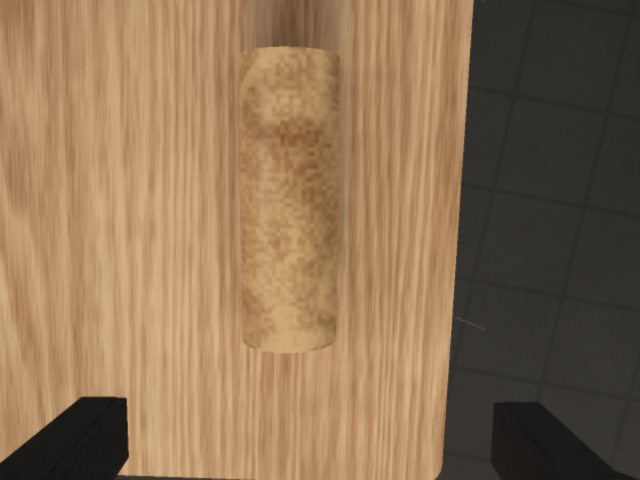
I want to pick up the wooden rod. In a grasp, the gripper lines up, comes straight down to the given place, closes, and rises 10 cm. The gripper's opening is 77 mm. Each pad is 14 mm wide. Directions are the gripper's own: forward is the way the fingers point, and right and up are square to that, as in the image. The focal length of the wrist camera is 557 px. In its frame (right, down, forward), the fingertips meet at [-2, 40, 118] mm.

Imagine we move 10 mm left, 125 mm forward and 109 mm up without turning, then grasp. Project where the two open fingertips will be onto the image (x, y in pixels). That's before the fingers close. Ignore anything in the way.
[200, 33] and [389, 36]

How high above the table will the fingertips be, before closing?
20 mm

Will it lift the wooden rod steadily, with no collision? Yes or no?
No
